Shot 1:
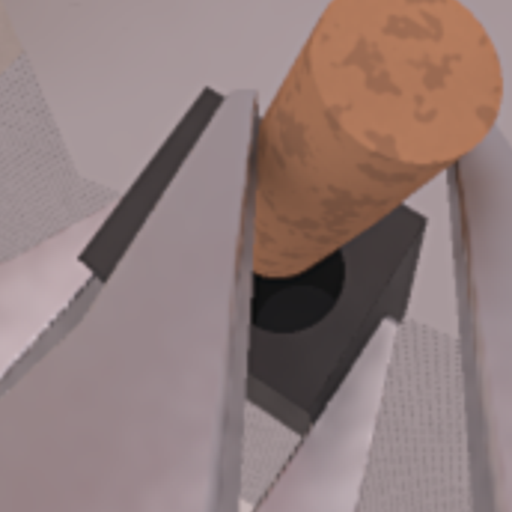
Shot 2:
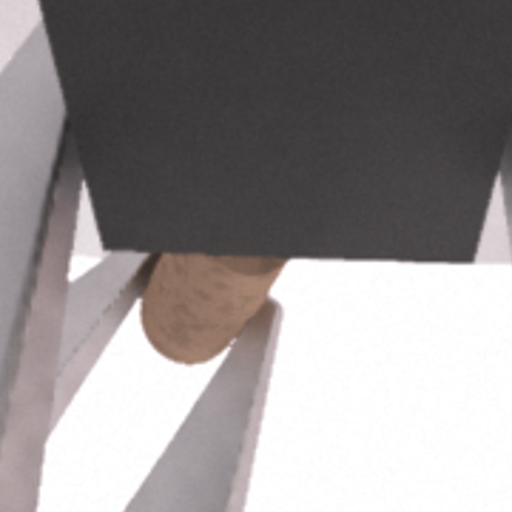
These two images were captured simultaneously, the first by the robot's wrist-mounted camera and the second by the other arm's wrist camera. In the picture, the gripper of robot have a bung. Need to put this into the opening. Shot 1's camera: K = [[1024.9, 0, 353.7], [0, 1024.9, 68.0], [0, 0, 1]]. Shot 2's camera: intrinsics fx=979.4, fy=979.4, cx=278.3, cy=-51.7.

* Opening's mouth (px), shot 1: (285, 272)
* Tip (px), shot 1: (275, 220)
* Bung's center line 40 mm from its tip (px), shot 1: (395, 83)
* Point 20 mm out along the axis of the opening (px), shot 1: (273, 231)
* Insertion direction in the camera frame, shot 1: [0.00, 0.41, 0.91]
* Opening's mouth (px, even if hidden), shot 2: (235, 145)
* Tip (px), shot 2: (250, 220)
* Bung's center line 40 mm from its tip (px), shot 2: (194, 305)
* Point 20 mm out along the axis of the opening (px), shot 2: (241, 240)
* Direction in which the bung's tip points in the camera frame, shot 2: [0.24, -0.55, -0.80]
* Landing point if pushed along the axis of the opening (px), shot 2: (246, 134)
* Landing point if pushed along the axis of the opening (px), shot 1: (284, 258)
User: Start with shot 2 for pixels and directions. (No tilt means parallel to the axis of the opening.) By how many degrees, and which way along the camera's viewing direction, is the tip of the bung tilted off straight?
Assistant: 12.6° toward the camera
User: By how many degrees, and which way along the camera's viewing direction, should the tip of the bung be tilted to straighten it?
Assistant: 12.6° away from the camera
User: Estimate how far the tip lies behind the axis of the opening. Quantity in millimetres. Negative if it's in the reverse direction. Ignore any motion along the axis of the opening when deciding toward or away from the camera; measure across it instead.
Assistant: +1.4
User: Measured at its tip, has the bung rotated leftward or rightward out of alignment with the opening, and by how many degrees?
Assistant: Rightward, 13.4°
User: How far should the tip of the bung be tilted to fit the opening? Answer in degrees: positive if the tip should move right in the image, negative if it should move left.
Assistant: -13.4°
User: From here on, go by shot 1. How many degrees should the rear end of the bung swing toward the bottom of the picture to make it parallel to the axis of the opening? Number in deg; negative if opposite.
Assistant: +1.0
